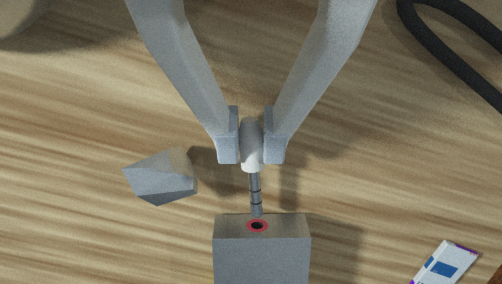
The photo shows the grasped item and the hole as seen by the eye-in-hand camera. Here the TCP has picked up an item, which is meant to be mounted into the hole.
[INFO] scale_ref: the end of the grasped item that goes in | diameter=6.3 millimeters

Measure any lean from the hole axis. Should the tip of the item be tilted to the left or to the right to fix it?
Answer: The tip should be tilted to the left.
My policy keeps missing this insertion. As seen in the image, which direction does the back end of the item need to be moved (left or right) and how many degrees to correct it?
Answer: Right, 4.2 degrees
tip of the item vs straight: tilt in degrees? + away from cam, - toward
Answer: +2.1°
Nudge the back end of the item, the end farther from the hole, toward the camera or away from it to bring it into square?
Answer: Away from it
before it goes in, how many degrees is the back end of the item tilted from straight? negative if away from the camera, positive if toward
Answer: +2.1°
